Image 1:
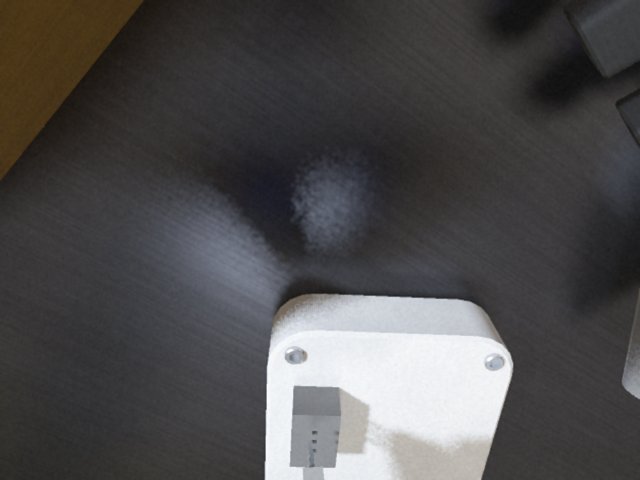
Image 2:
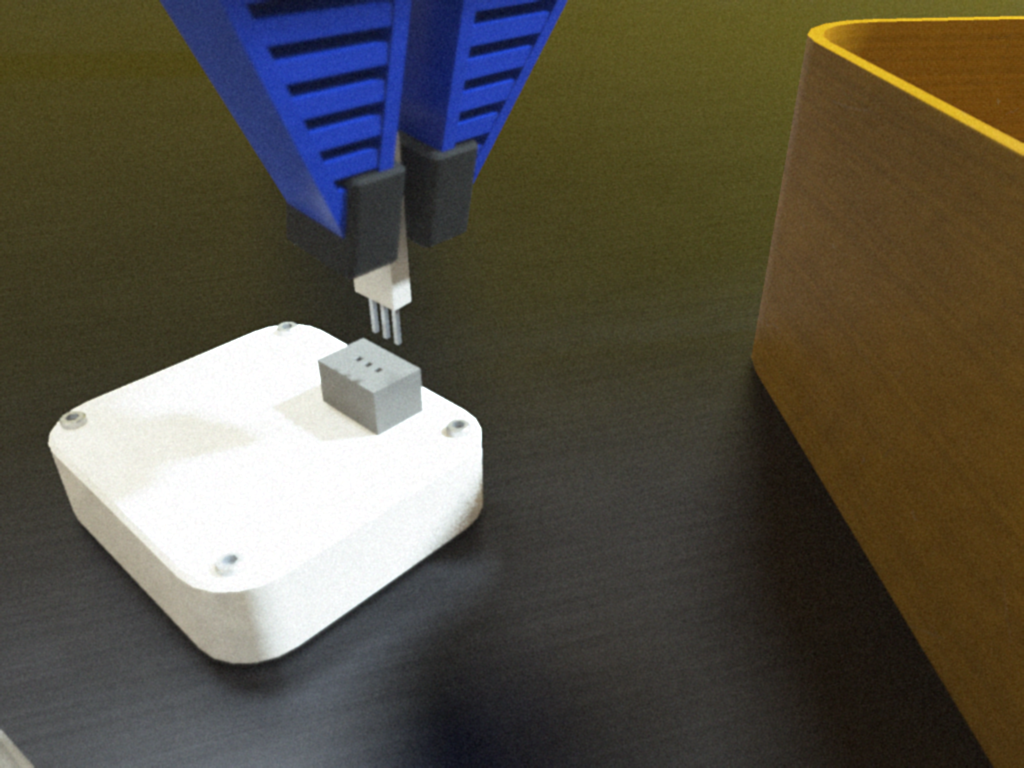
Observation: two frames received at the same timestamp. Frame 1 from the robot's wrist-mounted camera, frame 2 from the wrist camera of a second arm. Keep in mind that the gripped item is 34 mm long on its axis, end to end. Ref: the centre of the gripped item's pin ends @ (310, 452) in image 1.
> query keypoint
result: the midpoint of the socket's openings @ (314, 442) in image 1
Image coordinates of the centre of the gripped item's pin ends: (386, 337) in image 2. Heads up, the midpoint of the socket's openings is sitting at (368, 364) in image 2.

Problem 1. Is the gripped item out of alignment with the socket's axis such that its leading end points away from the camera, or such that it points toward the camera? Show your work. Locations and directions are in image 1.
If it were straight, the gripped item would be seen about 49° from end-on
It's seen about 45° from end-on
Its rear end leans 49 - 45 = 4° toward the camera, so its leading end points away from the camera
Final answer: away
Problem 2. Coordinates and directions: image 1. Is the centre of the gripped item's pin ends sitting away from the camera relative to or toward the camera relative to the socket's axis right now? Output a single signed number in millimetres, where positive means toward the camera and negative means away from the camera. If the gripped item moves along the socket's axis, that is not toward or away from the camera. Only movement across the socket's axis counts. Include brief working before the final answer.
Image 1: leading end at (310, 452), socket at (314, 442)
Image 2: leading end at (386, 337), socket at (368, 364)
Let g be the gap along the axis, d the offset away from image 1's camera, and s the offset to the right in image 1
s ≈ -0.9 mm
In image 1 it looks 1.8 mm out along the axis: 0.74 g + 0.67 d = 1.8
In image 2 it looks 3.4 mm across the axis (right is positive): -0.63 d - 0.78 s = 3.4
Solving: g = 6.3 mm, d = -4.3 mm
Final answer: 4.3
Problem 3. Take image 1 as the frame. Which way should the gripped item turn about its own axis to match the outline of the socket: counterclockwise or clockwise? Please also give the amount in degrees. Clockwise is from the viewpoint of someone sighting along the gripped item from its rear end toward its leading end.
clockwise, 4°
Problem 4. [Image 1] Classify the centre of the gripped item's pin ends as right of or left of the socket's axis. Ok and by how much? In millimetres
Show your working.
Leading end at (310, 452), socket at (314, 442)
Gap along the axis ≈ 6.4 mm
Pushed straight in, it lands at (310, 426)
Its miss has a component of 4.2 px left
Scale that way ≈ 4.9 px/mm
Offset = 4.2 / 4.9 = 0.9 mm
Final answer: left, 0.9 mm
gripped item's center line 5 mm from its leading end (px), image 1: (312, 473)
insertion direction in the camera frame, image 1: [-0.03, -0.44, 0.90]
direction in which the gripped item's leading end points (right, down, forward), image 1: [-0.09, -0.38, 0.92]
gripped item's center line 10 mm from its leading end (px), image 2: (381, 283)
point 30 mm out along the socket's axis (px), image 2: (348, 189)
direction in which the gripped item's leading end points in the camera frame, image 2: [-0.01, 0.79, 0.62]
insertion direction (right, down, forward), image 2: [0.00, 0.84, 0.54]
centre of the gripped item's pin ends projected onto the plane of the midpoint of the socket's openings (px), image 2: (390, 370)
